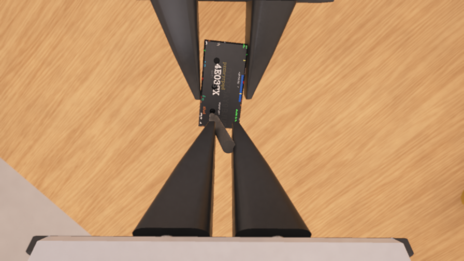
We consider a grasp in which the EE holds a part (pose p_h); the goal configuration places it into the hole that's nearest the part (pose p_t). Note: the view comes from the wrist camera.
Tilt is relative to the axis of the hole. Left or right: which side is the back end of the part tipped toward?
Right
